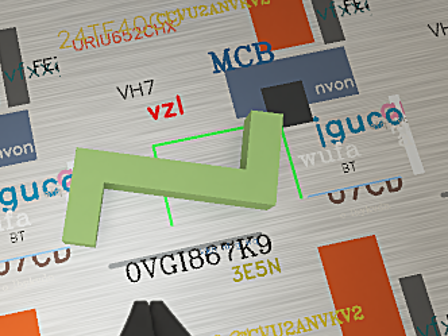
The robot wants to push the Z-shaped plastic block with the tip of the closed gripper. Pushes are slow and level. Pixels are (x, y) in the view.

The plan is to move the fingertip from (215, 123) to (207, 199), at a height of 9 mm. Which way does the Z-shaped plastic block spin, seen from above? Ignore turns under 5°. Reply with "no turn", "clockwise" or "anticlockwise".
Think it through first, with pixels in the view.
In the view, it goes mostly down.
The center of mass is at (173, 179).
The push's line passes right of the center of mass.
Pushing down, right of the center of mass, turns it clockwise.
Answer: clockwise
